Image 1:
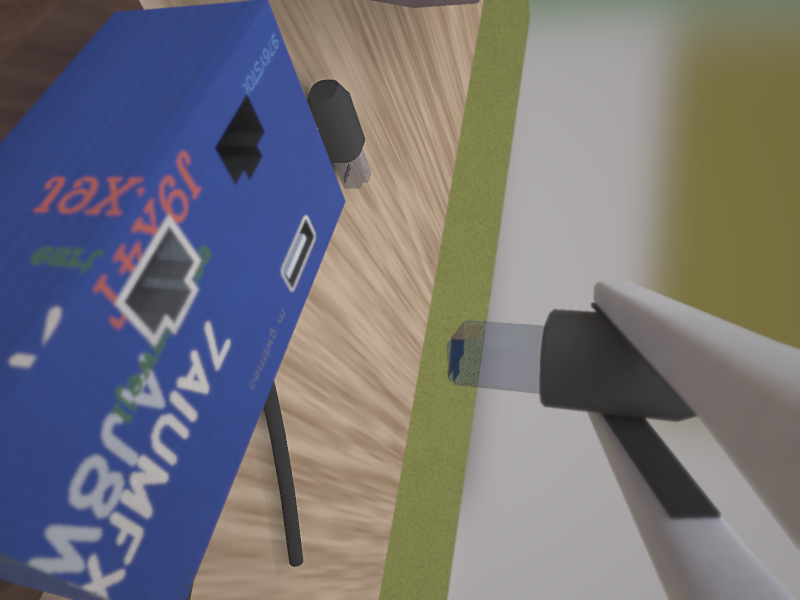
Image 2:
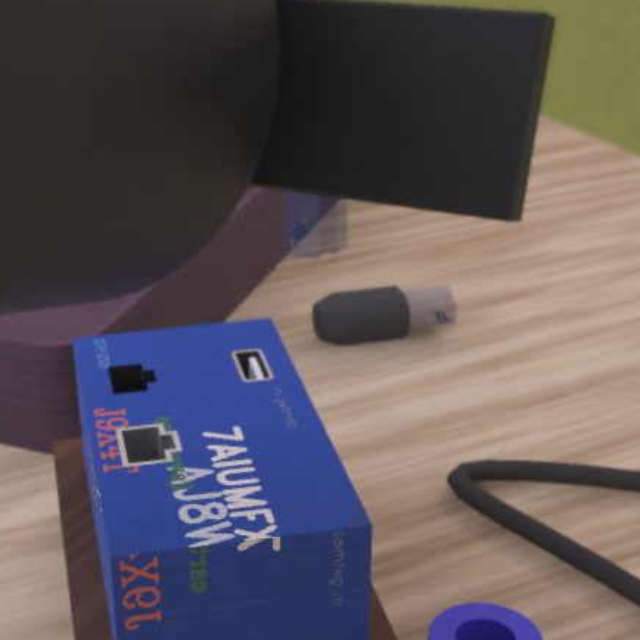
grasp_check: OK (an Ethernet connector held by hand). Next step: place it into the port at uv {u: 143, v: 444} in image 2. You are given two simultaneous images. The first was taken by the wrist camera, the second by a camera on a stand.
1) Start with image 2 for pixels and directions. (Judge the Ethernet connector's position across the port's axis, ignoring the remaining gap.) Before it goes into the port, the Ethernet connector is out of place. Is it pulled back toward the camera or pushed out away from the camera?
Pushed out
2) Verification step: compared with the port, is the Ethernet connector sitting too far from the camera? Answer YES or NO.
YES
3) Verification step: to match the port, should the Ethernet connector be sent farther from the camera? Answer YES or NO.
NO
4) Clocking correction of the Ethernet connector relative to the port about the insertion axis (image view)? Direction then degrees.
CCW 37 deg
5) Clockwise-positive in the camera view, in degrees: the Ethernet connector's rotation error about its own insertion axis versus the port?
37°
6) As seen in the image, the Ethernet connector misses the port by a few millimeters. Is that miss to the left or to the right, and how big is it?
To the right, 33.3 mm
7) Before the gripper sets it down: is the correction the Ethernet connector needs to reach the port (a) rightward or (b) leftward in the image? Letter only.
b
